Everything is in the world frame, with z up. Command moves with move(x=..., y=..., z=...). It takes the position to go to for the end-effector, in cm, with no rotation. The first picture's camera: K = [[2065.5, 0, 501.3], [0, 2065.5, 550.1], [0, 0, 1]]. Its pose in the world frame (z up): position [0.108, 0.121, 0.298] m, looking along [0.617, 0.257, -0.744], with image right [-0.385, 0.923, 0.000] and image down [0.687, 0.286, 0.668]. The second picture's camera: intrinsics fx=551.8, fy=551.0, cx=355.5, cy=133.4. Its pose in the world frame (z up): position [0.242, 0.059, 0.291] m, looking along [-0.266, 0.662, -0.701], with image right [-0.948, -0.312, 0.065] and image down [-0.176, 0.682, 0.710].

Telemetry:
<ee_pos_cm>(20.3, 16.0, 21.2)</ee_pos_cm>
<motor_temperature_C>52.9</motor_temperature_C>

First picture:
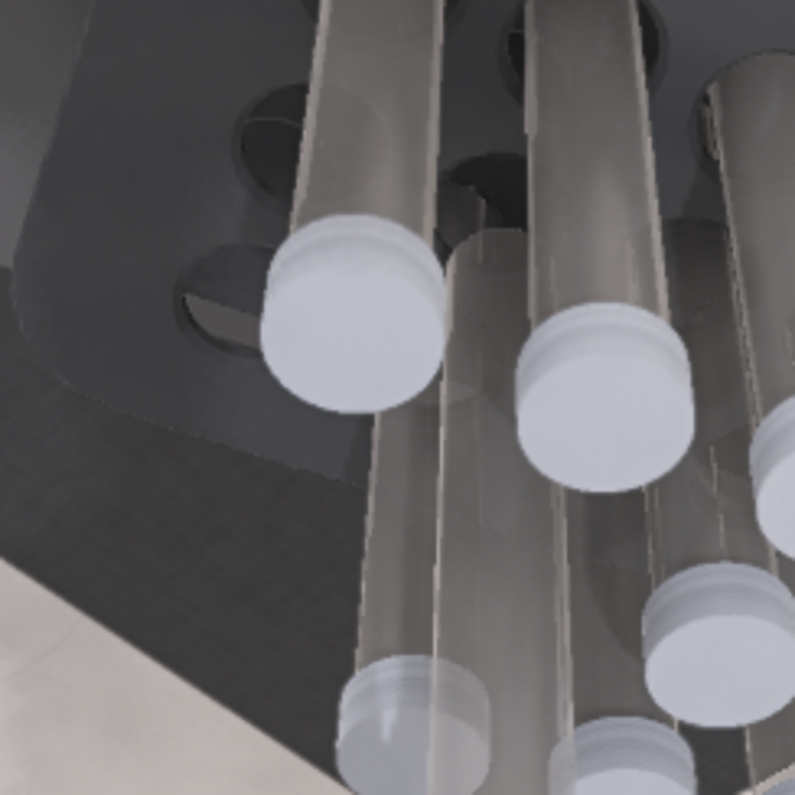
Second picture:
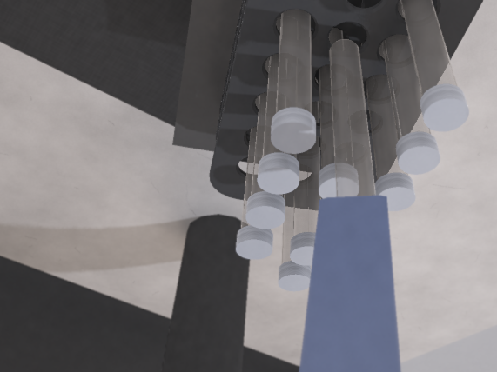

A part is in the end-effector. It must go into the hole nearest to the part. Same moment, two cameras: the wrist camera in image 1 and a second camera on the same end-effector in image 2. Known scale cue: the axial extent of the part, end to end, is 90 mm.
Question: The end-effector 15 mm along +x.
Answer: move(x=21.8, y=16.0, z=21.2)

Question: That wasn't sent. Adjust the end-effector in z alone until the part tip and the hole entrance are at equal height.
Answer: move(x=20.3, y=16.0, z=20.6)

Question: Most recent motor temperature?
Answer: 52.9 C
